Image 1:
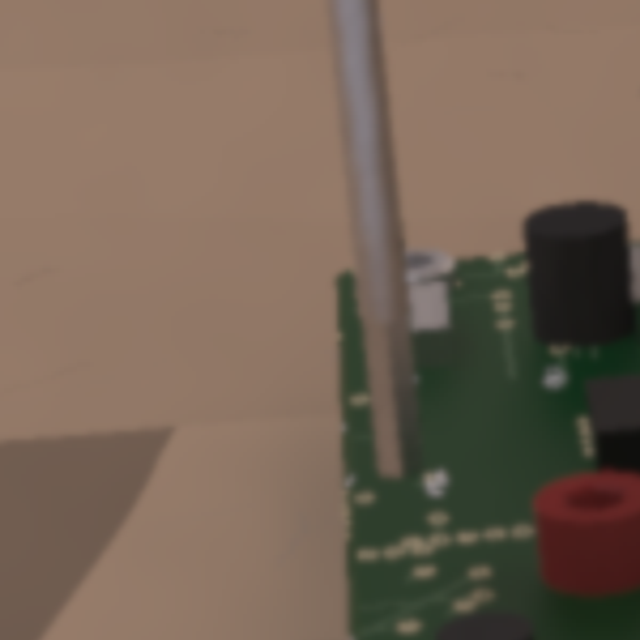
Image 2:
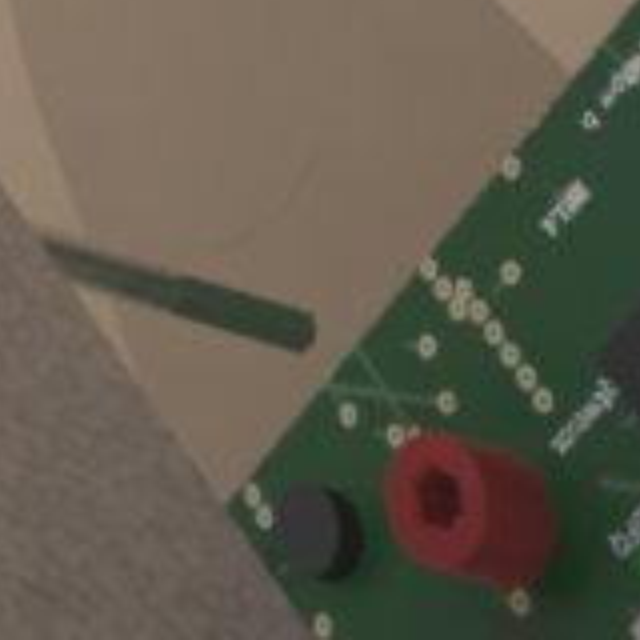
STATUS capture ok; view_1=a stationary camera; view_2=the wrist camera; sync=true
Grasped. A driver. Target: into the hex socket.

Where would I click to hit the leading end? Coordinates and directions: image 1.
(401, 470)
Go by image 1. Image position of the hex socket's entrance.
(596, 496)
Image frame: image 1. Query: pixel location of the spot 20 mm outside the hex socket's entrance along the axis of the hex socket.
(567, 180)
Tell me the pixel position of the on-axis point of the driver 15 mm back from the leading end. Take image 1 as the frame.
(376, 232)
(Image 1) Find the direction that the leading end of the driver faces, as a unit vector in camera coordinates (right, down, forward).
[0.08, 0.94, 0.34]
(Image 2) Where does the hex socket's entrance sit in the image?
(434, 498)
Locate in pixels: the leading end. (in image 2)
(302, 330)
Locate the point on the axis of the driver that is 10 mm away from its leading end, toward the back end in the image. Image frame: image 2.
(166, 288)
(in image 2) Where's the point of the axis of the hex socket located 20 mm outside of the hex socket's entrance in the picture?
(141, 411)
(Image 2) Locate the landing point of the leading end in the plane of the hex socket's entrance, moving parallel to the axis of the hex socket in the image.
(340, 342)
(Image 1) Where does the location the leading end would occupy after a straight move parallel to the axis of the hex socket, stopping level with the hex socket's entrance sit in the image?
(406, 514)
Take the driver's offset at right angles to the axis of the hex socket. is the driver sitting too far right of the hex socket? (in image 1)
no
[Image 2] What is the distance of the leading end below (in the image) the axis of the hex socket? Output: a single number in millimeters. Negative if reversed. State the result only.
-7.2
